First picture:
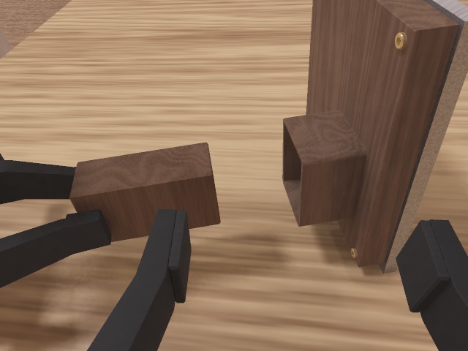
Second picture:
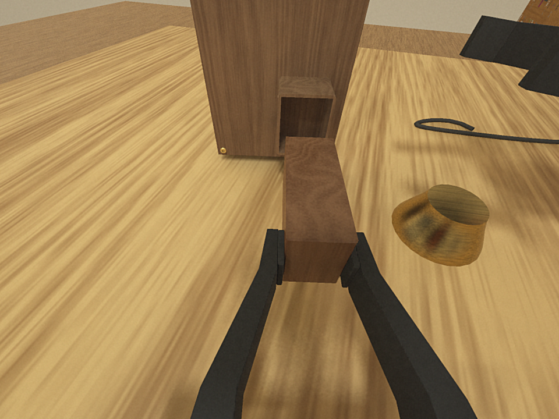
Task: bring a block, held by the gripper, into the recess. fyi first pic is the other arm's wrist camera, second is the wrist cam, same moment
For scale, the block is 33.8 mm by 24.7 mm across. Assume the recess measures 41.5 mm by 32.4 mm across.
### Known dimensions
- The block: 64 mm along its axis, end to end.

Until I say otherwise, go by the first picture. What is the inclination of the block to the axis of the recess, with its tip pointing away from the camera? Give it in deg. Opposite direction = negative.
-0.2
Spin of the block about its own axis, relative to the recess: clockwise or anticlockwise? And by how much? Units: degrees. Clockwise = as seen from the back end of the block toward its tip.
0.0°
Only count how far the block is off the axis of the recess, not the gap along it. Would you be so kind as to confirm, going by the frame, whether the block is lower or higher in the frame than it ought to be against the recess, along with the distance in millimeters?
Higher, 1.1 mm
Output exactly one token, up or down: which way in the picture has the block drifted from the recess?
up
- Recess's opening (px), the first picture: [291, 173]
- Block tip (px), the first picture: [214, 183]
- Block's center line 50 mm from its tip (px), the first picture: [114, 199]
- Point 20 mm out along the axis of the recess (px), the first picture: [252, 179]
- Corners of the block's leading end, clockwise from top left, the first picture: [208, 143], [213, 175], [220, 221], [215, 190]
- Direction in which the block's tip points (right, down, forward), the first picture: [0.99, -0.16, 0.05]
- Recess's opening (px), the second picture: [303, 128]
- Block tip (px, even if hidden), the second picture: [305, 162]
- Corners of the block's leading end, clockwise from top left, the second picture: [287, 137], [331, 138], [321, 184], [283, 182]
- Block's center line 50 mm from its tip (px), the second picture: [312, 234]
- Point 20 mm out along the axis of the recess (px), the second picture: [305, 144]
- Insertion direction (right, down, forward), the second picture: [0.03, -0.75, 0.67]
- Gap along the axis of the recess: 39.1 mm
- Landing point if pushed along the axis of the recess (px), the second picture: [302, 127]
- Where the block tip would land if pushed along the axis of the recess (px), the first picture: [290, 171]
